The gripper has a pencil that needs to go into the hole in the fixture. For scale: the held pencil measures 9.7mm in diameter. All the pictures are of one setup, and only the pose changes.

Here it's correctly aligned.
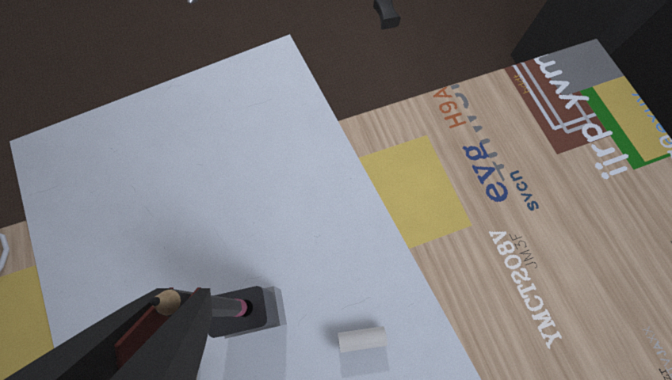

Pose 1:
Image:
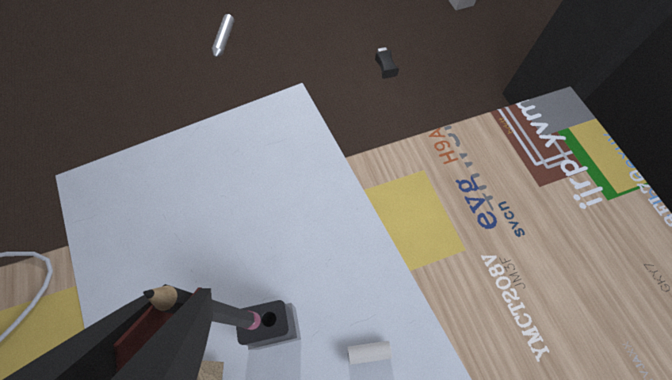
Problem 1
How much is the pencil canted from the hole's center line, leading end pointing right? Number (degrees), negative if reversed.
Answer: 6
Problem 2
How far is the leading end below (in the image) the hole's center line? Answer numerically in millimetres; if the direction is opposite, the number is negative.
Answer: 5.3

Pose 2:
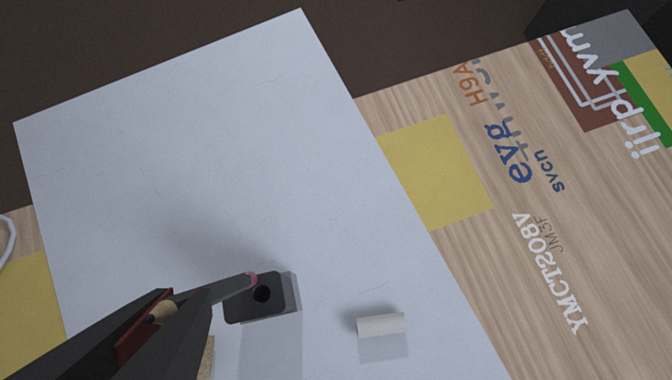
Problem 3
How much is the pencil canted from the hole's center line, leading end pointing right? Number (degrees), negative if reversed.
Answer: 3
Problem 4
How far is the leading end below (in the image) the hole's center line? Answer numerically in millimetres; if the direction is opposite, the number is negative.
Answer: -8.6

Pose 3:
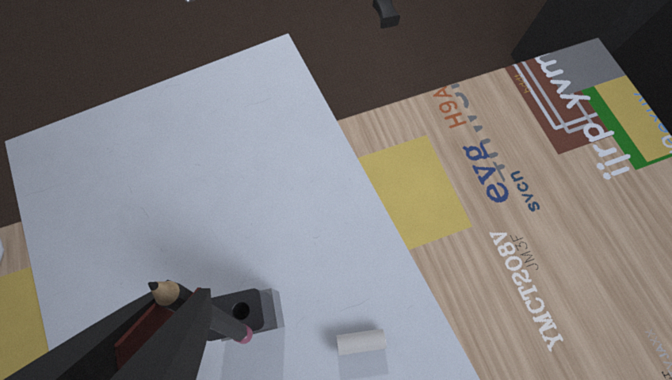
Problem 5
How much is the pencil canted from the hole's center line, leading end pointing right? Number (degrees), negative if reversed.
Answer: 3
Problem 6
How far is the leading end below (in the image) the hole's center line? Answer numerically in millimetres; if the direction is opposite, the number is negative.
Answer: 13.4

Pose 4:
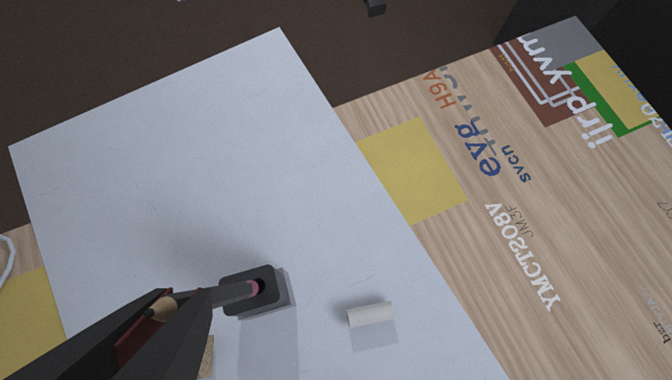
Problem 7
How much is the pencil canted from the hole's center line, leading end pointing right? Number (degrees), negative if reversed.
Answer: 4
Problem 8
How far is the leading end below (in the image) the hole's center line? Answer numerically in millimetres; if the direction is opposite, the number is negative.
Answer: 2.5

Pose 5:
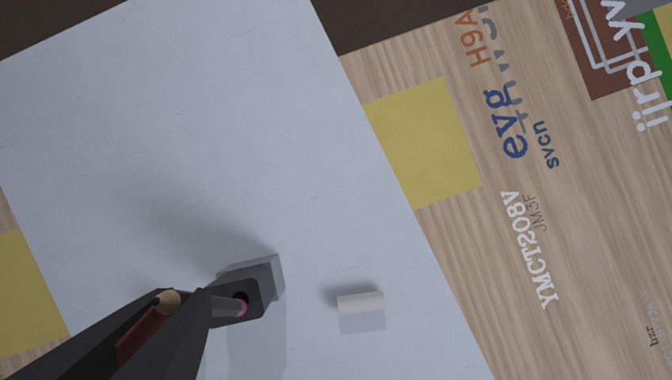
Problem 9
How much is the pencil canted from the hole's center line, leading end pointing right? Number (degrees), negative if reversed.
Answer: 0
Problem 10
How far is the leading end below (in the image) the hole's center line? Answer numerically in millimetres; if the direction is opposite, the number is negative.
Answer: 3.1

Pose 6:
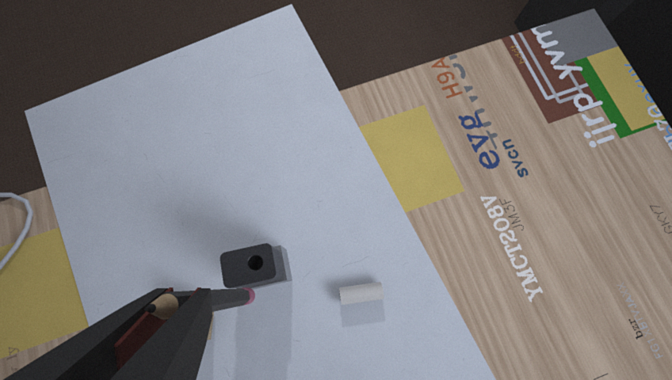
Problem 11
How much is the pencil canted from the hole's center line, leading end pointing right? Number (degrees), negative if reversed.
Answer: 3
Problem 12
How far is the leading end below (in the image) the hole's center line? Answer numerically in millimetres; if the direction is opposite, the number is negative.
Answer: 21.4

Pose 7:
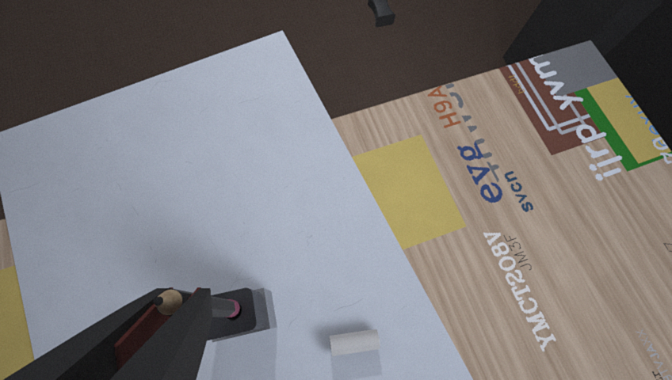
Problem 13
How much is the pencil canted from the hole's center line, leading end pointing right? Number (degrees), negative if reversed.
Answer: -2
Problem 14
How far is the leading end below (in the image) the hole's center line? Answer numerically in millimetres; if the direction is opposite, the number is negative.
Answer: -1.4
